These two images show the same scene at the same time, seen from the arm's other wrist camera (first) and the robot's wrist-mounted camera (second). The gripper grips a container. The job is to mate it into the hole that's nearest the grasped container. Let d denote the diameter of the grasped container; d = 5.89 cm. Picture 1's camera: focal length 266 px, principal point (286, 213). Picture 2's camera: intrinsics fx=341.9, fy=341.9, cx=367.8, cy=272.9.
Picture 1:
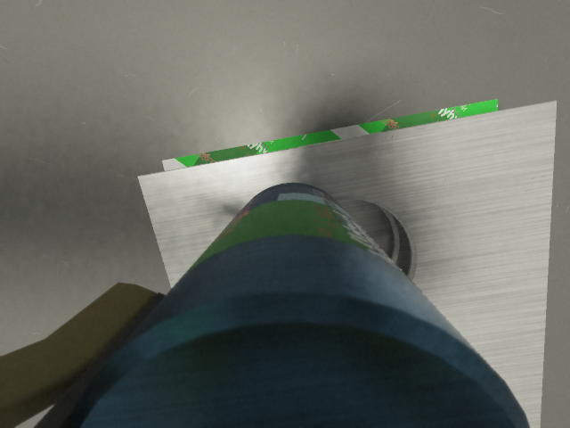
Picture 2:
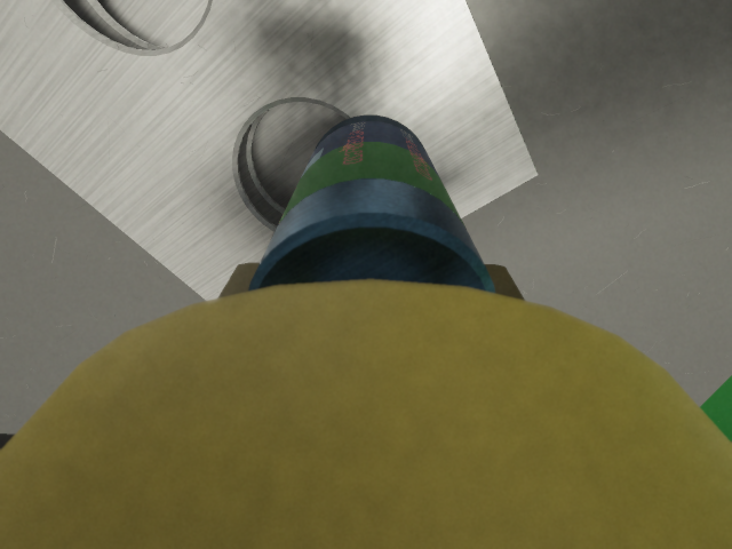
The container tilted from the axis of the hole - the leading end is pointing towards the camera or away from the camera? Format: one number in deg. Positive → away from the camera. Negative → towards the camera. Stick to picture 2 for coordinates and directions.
0
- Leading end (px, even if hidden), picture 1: (292, 240)
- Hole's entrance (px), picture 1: (347, 264)
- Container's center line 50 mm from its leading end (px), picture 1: (293, 289)
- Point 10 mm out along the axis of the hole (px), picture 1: (351, 272)
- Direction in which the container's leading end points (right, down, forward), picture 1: [0.02, -0.22, 0.98]
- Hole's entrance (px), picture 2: (306, 178)
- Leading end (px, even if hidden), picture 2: (369, 179)
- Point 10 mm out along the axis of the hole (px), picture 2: (302, 185)
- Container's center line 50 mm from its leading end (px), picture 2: (370, 225)
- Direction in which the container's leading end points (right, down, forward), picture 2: [0.00, -0.57, 0.82]
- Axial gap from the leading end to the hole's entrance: 0.5 mm
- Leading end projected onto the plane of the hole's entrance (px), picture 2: (369, 179)
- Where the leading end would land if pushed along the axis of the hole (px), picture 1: (292, 239)
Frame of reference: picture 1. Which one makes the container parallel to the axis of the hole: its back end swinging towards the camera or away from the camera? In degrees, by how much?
Away, 1 deg
